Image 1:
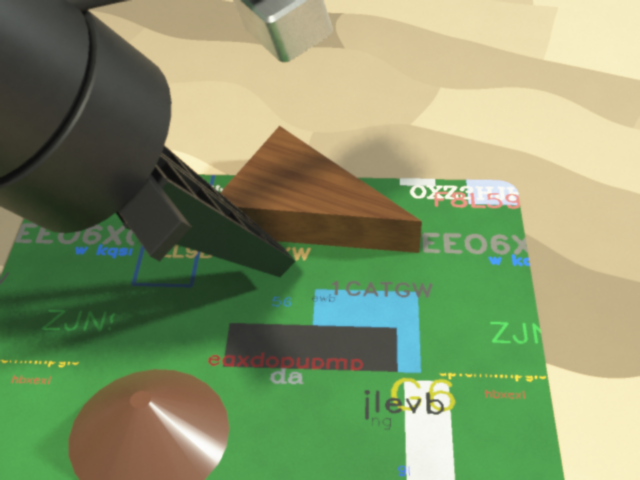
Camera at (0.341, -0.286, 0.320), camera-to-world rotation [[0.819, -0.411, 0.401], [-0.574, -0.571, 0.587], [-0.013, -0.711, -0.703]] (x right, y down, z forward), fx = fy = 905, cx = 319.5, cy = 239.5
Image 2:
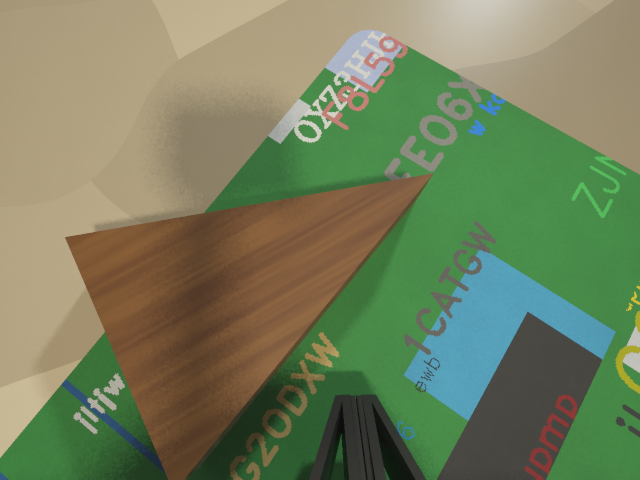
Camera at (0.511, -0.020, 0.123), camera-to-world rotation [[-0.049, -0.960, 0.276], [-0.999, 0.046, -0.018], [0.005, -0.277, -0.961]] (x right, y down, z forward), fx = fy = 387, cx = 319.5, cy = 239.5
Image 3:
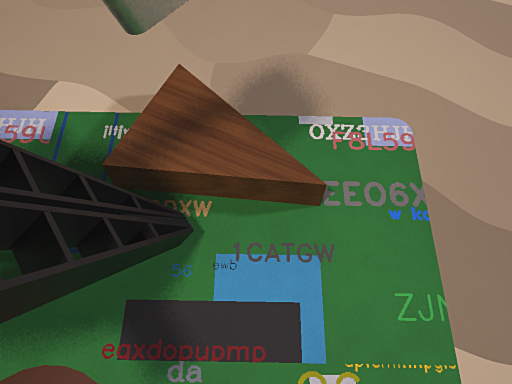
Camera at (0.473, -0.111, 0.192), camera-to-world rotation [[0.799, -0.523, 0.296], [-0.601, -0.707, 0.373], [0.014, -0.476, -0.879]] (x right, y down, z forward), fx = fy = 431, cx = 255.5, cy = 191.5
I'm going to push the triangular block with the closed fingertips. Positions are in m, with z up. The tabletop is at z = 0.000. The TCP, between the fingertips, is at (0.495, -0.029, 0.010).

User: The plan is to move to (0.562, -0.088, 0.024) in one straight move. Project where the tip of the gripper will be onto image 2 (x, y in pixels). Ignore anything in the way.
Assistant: (547, 152)

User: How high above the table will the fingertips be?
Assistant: 0.024 m

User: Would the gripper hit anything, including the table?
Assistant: No

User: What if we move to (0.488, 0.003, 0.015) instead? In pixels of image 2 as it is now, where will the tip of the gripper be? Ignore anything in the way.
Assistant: (232, 450)

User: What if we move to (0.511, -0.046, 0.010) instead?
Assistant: (411, 345)

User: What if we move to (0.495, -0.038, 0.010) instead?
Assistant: (387, 409)

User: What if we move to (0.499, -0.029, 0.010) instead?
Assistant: (353, 392)

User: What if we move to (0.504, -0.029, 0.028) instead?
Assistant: (359, 378)
